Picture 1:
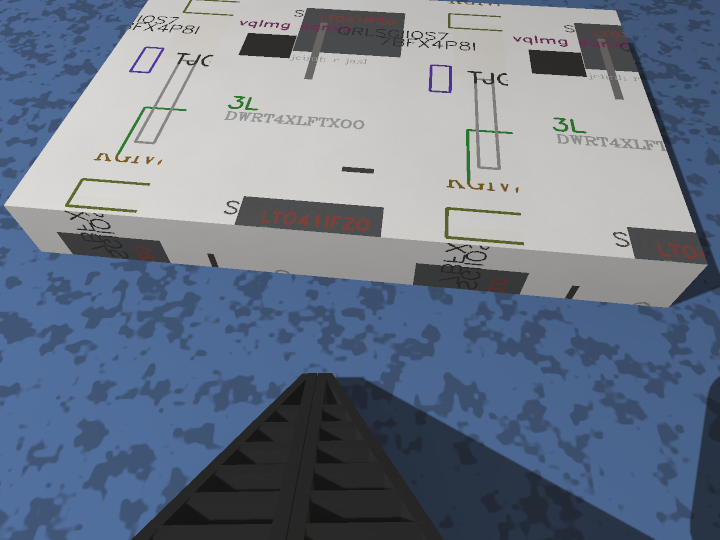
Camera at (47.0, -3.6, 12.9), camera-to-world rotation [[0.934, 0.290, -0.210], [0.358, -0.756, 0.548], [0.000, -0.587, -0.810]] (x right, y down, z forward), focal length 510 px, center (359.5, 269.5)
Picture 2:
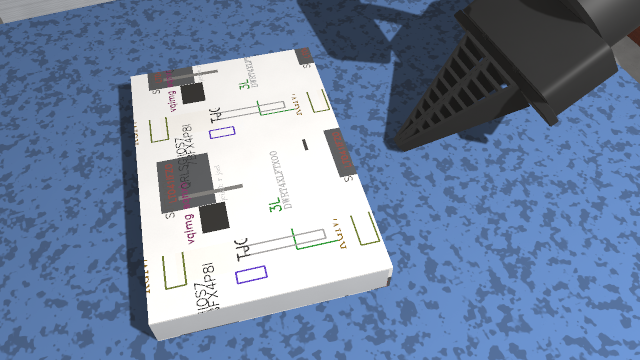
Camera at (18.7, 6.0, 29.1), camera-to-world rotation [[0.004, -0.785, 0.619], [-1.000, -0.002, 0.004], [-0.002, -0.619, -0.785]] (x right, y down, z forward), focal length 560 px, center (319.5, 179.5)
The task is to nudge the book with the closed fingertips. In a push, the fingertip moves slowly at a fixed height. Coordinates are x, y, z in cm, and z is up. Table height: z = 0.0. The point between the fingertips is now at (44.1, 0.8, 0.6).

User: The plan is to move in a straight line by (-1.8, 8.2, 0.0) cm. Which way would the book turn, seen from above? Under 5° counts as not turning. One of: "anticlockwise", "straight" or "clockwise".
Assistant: straight
